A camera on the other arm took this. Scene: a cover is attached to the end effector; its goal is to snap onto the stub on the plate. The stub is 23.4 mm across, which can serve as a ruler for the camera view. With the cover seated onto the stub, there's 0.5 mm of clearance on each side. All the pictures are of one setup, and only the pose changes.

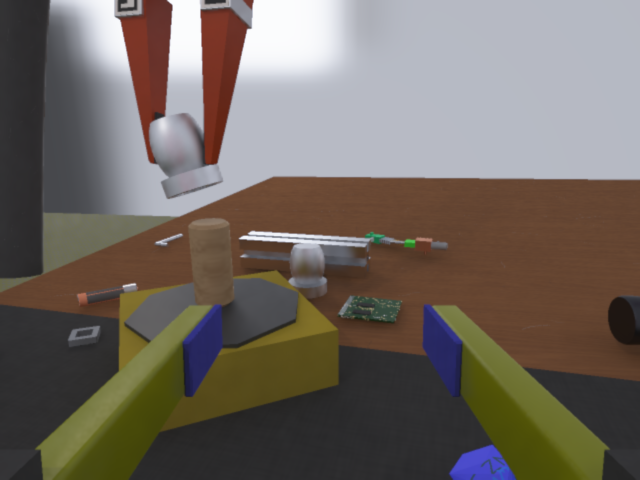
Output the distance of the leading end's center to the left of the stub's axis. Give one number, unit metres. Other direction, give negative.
+0.0056
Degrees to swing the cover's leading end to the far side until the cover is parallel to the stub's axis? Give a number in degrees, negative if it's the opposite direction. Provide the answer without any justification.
+11
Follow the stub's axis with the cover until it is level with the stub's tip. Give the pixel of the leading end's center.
[198, 223]
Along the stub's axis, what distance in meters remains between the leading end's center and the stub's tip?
0.0193 m

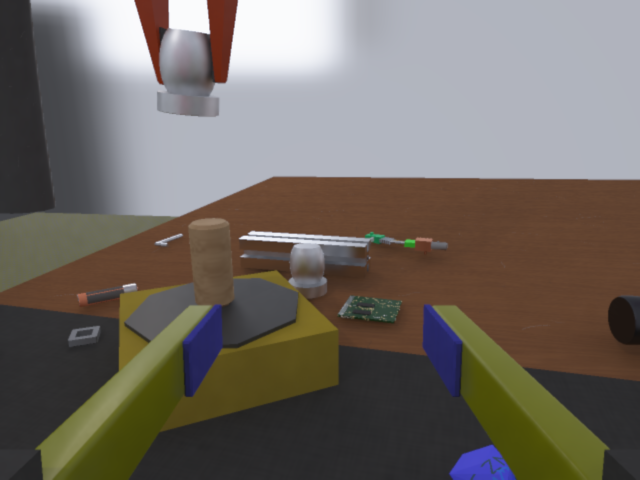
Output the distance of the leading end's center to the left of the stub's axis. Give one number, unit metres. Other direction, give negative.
+0.0058
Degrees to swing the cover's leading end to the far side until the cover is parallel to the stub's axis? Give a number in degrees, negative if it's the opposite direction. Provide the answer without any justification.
-6
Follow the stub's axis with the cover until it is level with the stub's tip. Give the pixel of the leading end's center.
[198, 221]
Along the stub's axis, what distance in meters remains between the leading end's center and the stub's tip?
0.0614 m

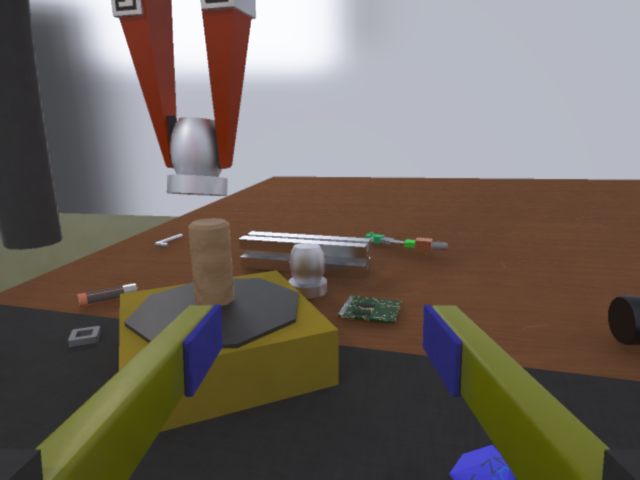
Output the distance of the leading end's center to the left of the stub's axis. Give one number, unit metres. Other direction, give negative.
+0.0049
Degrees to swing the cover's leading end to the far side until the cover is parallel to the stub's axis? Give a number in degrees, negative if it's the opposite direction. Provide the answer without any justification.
+10
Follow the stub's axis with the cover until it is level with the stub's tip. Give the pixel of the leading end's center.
[200, 224]
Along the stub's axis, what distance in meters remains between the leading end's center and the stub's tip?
0.0170 m

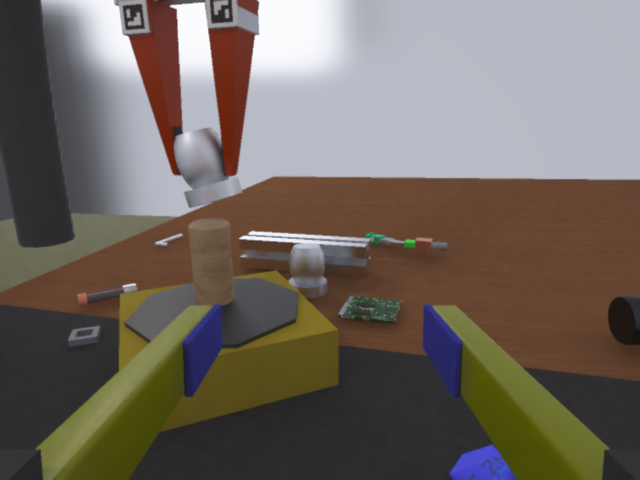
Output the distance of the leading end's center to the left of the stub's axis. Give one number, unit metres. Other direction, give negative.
-0.0052
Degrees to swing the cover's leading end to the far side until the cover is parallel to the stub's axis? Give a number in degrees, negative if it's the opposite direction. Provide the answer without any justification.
+7
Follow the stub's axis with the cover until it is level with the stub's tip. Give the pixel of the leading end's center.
[217, 218]
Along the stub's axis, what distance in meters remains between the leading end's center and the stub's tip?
0.0110 m

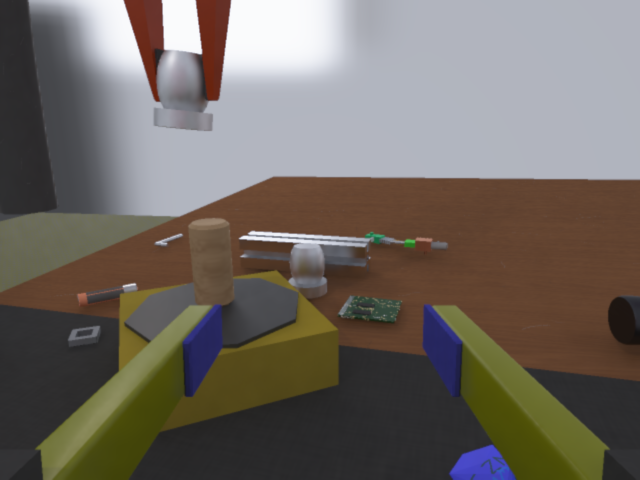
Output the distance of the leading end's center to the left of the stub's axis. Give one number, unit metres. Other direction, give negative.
+0.0096
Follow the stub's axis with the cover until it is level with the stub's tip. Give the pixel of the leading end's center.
[191, 217]
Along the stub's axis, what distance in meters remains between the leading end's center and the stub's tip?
0.0530 m

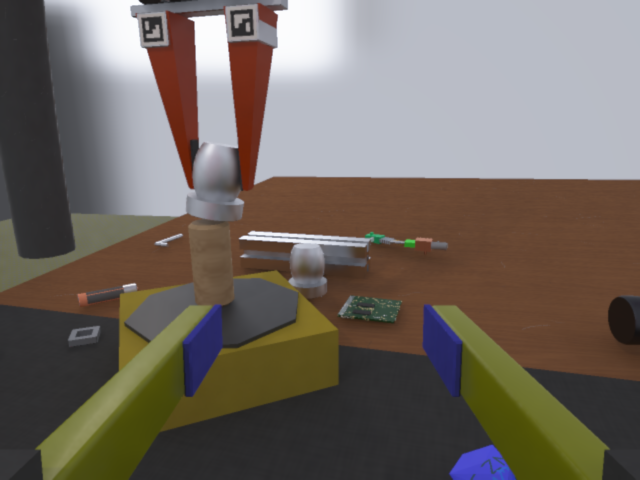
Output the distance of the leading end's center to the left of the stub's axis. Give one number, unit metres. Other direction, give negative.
-0.0033
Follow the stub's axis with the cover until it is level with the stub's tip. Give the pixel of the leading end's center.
[214, 219]
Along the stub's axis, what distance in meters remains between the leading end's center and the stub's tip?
0.0034 m

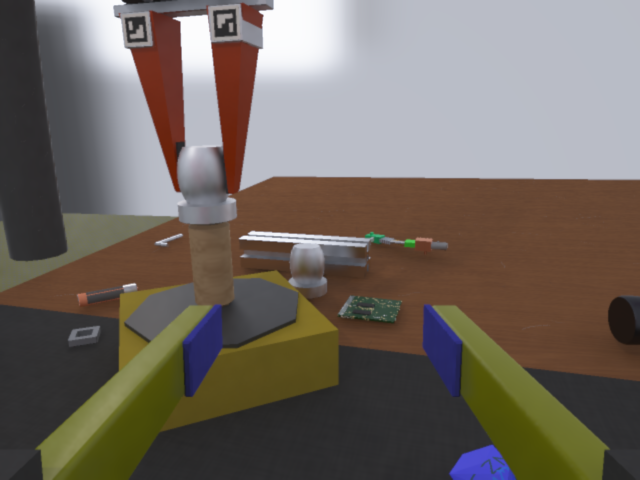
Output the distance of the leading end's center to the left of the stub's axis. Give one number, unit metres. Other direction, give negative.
0.0000
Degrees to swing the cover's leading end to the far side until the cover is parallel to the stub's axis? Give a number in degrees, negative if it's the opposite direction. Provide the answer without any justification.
0
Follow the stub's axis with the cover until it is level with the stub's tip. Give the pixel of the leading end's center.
[208, 221]
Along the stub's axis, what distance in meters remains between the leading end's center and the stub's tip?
0.0021 m

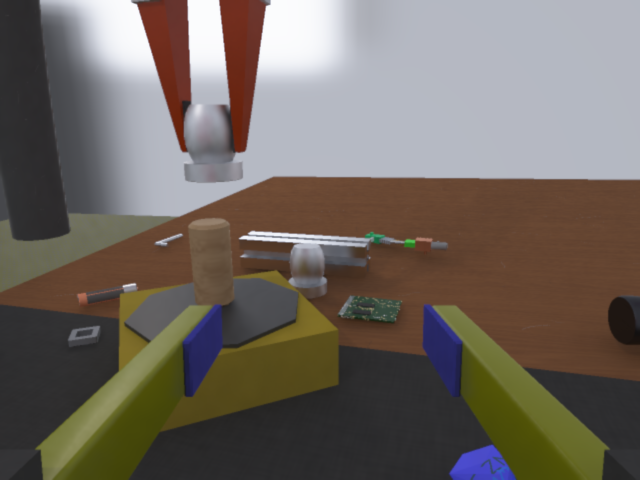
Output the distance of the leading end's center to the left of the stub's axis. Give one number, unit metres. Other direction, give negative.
-0.0052
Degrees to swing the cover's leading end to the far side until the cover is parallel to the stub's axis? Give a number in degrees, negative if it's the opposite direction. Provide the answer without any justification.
0
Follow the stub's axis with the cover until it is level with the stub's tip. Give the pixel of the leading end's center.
[217, 220]
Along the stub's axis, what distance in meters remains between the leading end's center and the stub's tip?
0.0245 m
